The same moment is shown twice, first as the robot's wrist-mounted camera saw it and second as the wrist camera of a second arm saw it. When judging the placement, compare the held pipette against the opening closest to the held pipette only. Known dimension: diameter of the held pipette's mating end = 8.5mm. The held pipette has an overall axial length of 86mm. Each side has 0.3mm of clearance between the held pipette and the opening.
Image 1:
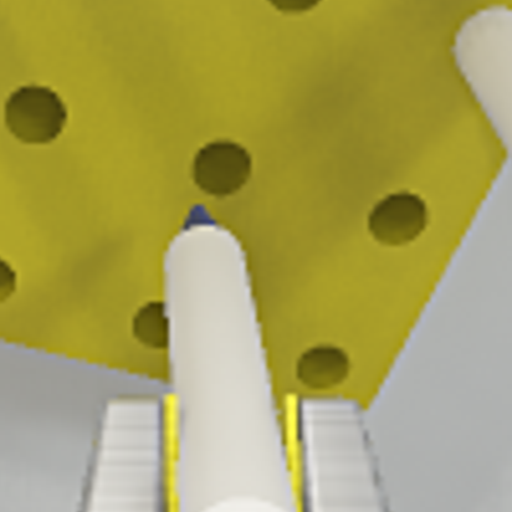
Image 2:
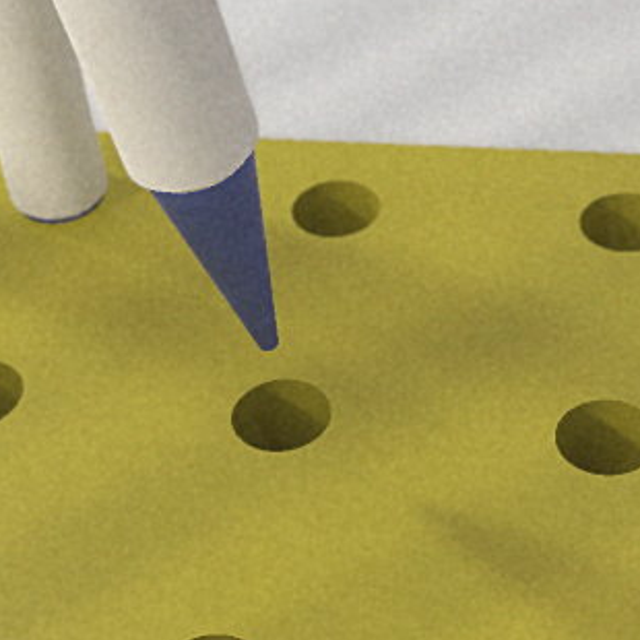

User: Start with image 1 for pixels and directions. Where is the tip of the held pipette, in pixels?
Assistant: [197, 209]
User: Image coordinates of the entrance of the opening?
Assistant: [221, 168]
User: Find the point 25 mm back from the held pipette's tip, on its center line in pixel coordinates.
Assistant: [205, 275]
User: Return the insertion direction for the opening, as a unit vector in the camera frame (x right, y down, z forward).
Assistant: [0.01, -0.63, 0.77]
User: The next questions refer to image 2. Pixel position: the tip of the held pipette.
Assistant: [268, 343]
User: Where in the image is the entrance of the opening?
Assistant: [281, 414]
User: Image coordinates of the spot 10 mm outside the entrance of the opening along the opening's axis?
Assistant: [268, 332]
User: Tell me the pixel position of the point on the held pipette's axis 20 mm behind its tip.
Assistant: [194, 151]
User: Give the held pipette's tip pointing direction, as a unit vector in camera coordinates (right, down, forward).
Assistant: [0.21, 0.59, 0.78]
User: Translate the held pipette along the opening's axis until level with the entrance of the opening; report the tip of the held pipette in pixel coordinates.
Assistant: [285, 450]
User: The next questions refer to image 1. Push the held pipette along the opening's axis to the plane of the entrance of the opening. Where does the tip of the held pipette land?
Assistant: [192, 168]
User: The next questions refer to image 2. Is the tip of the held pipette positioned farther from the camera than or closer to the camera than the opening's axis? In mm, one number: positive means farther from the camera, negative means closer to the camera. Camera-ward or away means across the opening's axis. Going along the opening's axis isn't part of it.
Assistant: -4.4
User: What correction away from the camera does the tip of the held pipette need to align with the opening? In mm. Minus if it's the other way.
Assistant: 4.4
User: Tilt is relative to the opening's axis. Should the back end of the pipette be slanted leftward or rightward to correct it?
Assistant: It should be slanted rightward.
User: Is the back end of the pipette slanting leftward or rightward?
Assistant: It slants leftward.
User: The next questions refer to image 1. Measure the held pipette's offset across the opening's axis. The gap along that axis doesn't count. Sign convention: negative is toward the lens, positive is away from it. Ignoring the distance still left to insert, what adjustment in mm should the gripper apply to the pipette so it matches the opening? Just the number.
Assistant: 0.9
